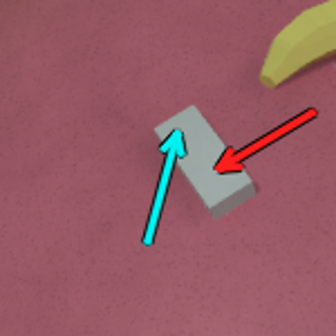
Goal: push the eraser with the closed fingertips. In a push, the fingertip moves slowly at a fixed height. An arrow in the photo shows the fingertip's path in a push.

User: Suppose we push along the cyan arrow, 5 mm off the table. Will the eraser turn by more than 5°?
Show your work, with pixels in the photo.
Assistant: The push goes from (147, 241) to (177, 134).
In the photo, it goes mostly up.
The center of mass is at (203, 160).
The push's line passes left of the center of mass.
Pushing up, left of the center of mass, turns it clockwise.
Answer: Yes
